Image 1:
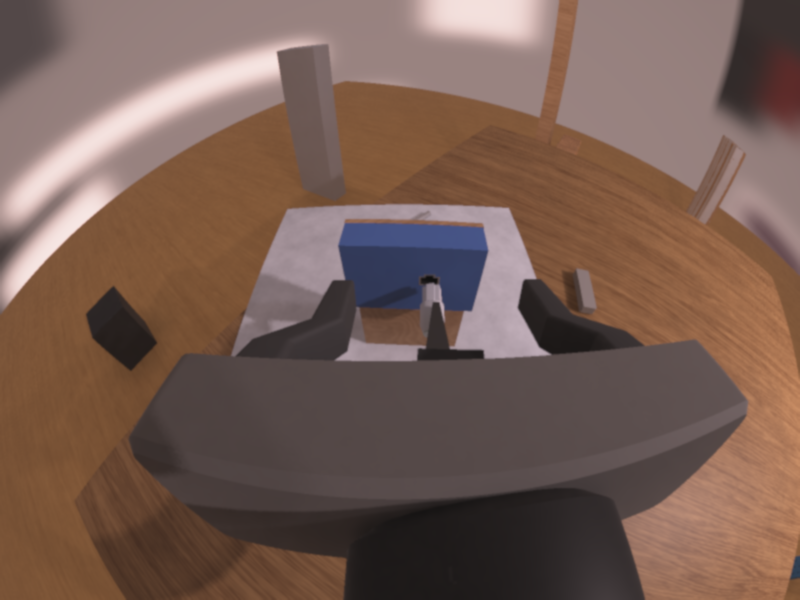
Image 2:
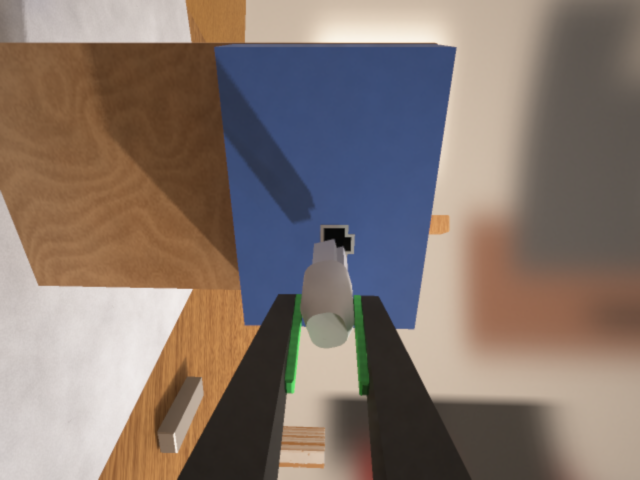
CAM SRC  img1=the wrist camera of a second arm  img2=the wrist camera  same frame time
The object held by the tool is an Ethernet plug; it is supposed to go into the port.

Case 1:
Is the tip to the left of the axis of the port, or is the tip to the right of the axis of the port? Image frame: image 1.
Right

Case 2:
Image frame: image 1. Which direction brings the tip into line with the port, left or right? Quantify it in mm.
Left, 1.7 mm

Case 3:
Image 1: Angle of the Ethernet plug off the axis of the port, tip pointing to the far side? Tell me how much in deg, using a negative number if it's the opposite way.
0

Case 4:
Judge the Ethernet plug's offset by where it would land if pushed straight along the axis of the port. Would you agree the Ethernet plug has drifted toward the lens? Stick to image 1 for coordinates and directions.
No

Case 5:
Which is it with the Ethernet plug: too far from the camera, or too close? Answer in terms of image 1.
Too far from the camera, 1.8 mm.

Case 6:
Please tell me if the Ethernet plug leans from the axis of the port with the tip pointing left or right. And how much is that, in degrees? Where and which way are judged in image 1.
0 deg

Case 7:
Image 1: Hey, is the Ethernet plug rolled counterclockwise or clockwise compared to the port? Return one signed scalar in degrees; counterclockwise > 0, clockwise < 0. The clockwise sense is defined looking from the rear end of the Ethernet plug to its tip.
16

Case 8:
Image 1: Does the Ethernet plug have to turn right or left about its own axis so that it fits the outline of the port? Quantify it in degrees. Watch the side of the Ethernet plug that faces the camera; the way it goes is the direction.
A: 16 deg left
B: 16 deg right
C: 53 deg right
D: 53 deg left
B

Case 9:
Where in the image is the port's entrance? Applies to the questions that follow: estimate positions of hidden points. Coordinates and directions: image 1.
(429, 281)

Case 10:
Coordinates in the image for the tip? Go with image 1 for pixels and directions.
(431, 288)

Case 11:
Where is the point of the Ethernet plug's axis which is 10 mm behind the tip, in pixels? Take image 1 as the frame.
(431, 299)

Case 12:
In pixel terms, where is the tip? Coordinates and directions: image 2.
(328, 256)

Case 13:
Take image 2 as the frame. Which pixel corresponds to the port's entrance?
(334, 244)

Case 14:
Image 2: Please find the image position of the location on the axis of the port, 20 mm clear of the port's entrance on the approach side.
(334, 276)

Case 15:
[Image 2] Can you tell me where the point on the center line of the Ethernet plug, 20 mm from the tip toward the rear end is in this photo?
(328, 291)

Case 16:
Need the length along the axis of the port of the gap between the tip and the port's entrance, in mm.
5.2 mm

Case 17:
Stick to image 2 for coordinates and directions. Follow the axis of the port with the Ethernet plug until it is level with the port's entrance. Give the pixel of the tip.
(328, 248)

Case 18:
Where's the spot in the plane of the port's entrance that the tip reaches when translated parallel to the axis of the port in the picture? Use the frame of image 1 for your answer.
(431, 282)

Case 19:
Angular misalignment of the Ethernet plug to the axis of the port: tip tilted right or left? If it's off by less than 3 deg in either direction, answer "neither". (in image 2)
neither
